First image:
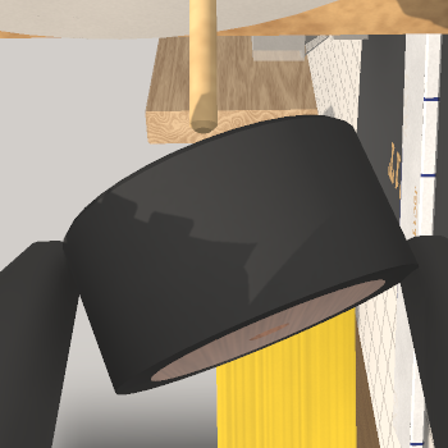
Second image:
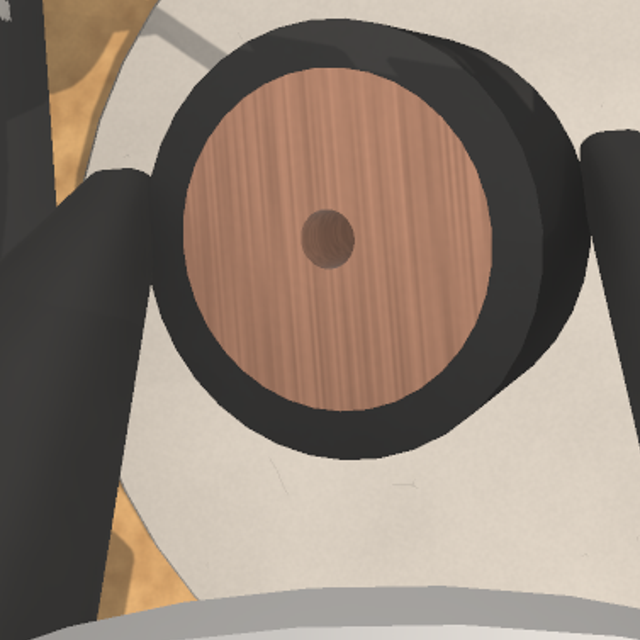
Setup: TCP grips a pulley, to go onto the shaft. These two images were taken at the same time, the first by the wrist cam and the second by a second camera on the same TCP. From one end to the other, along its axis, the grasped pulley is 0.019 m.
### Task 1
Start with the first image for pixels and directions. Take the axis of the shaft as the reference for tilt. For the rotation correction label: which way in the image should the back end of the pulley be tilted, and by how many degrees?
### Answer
Left, 21°
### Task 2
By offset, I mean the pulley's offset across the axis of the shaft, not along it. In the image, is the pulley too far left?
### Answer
No
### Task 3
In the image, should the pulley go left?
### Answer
Yes
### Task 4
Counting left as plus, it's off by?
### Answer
-1.0 mm
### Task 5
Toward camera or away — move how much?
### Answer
1.0 mm away from the camera.
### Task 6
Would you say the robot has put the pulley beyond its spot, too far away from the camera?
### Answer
No
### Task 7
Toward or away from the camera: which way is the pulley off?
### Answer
Toward the camera
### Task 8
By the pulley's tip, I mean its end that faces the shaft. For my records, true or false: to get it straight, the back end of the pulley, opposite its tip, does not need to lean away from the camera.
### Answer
False
